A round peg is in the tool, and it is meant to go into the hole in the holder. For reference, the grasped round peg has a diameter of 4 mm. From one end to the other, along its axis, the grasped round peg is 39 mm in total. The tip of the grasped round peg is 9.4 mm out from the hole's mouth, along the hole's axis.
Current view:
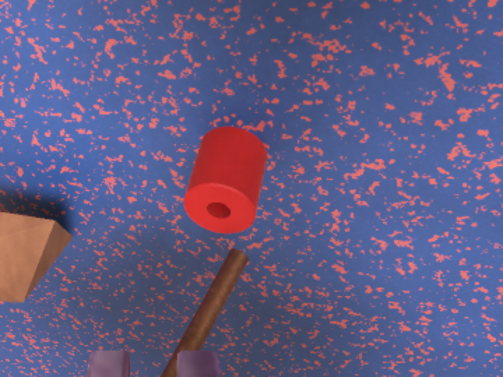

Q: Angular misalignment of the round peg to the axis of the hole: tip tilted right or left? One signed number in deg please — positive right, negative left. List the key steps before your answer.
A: Tip at (239, 254)
20 mm back along its center line: (190, 345)
If it were straight, that would be at (220, 345)
The difference has a component of 29.8 px left
At about 5.6 px/mm, that's 29.8 / 5.6 = 5.3 mm
Its back end leans asin(5.3 / 20) = 15° that way, so its tip points right
So: 15
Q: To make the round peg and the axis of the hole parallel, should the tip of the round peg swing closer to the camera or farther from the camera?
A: farther
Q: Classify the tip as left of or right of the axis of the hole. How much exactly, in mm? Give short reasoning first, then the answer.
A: Tip at (239, 254), hole at (218, 210)
Gap along the axis ≈ 9.4 mm
Pushed straight in, it lands at (247, 218)
Its miss has a component of 29.4 px right
Scale that way ≈ 4.84 px/mm
Offset = 29.4 / 4.84 = 6.1 mm
So: right, 6.1 mm
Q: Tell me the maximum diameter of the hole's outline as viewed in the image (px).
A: 24 px
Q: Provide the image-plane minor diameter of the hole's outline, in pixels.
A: 15 px
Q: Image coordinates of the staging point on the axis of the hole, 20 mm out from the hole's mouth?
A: (198, 291)
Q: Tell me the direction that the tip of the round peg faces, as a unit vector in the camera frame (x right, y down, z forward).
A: [0.52, -0.69, 0.50]
